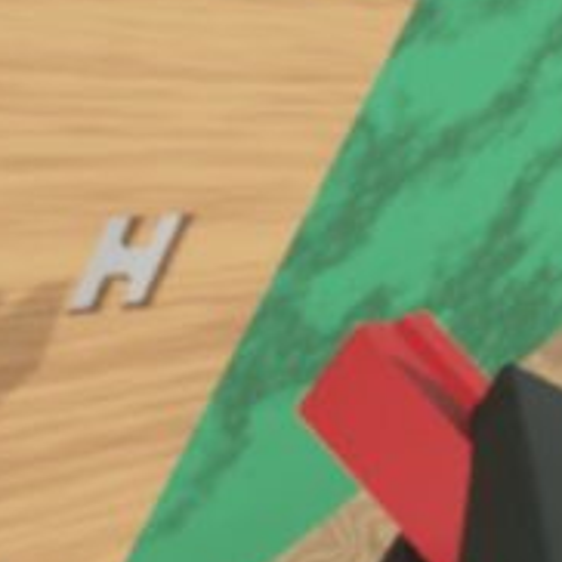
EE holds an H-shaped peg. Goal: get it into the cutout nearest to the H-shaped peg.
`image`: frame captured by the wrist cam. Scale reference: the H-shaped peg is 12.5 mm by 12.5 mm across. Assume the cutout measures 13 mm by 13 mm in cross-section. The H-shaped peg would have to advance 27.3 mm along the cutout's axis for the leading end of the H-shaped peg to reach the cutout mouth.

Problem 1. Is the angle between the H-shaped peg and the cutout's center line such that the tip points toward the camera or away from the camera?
toward
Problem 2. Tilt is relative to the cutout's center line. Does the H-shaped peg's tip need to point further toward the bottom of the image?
Yes
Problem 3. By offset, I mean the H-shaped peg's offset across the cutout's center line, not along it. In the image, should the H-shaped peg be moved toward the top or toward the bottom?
Bottom
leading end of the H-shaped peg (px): (358, 357)
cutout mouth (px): (132, 266)
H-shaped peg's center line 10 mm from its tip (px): (420, 425)
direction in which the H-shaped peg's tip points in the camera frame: [-0.66, -0.72, 0.19]
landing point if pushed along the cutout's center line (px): (186, 203)
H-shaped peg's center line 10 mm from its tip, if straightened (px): (425, 417)
